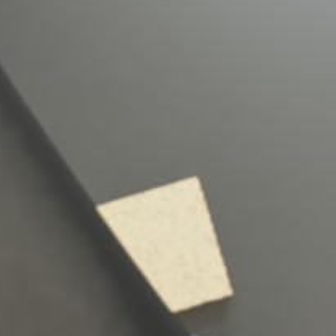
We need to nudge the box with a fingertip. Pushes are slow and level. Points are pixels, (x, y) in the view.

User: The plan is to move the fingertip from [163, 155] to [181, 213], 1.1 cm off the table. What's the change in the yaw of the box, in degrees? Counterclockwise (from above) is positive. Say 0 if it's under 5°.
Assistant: -8
